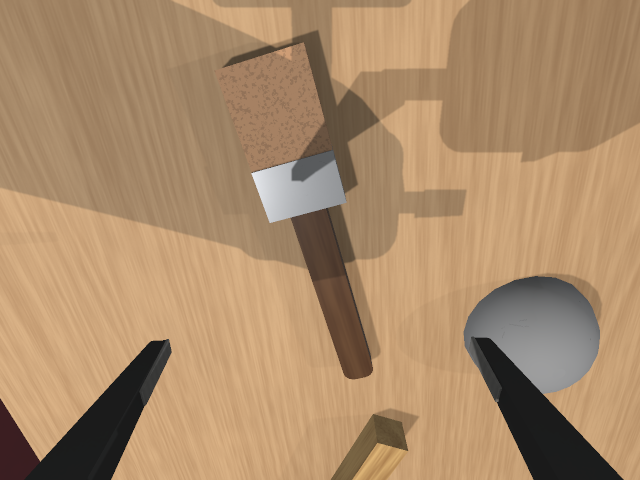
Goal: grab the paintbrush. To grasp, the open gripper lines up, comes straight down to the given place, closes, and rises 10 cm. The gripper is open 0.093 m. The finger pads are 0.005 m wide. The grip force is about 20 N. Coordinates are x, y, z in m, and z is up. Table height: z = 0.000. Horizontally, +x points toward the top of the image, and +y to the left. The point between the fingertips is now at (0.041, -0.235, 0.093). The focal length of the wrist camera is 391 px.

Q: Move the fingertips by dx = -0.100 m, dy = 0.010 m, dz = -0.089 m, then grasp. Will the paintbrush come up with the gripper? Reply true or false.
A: false

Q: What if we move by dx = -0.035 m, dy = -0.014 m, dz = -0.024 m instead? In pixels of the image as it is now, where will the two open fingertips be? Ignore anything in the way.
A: (240, 371) and (468, 369)
